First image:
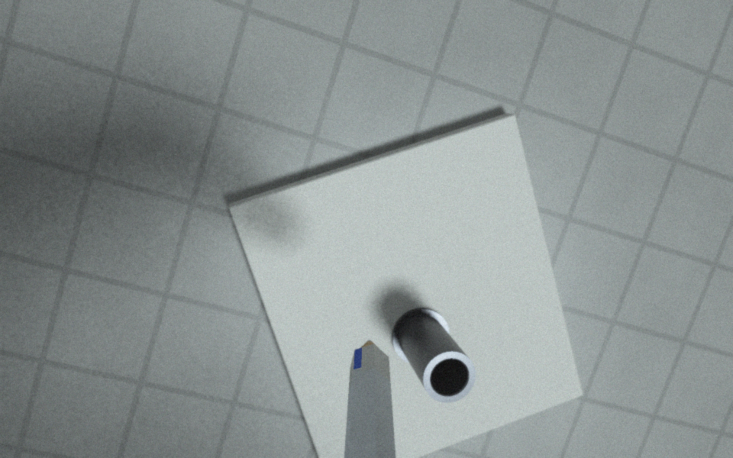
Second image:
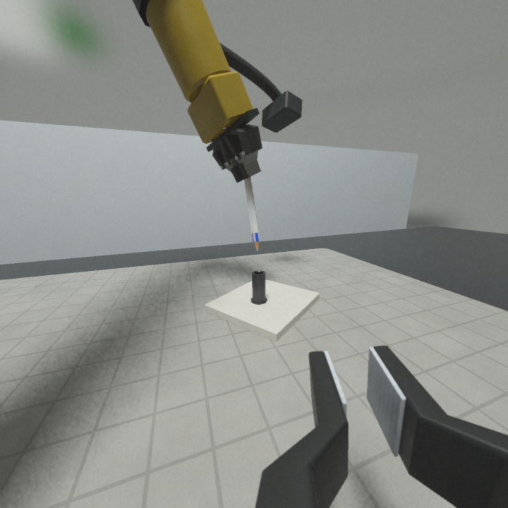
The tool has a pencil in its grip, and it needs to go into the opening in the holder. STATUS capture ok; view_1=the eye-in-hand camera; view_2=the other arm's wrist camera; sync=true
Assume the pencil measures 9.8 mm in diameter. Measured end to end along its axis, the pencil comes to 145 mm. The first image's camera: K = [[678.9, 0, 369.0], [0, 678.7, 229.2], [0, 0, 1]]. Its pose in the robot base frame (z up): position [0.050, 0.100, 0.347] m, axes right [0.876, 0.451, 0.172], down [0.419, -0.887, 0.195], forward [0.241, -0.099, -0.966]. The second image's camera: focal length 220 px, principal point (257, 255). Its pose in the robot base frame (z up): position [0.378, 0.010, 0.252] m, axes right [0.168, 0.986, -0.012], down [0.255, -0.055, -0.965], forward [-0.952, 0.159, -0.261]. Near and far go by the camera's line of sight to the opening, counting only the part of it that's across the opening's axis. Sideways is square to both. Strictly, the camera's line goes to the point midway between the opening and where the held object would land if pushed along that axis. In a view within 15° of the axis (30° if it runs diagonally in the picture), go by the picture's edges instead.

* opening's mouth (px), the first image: (449, 377)
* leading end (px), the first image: (369, 341)
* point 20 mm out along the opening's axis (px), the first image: (471, 407)
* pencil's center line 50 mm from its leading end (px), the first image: (369, 444)
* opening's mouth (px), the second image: (258, 272)
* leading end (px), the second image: (257, 251)
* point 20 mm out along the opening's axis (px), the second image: (258, 256)
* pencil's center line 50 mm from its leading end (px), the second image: (252, 212)
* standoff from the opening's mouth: 17.4 mm
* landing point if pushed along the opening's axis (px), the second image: (257, 264)
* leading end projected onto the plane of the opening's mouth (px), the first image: (358, 319)

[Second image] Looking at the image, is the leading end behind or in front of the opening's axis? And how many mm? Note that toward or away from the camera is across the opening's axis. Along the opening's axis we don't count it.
behind, 33.5 mm

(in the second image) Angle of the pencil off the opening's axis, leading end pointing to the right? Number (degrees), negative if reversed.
7.2

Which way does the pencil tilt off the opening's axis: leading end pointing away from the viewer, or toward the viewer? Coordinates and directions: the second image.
toward

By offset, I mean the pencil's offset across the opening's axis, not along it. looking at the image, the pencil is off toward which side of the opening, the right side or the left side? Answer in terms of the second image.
the left side

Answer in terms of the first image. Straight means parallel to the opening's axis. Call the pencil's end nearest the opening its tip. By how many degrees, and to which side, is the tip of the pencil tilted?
9.4° to the right

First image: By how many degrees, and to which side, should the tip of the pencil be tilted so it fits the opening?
9.4° to the left
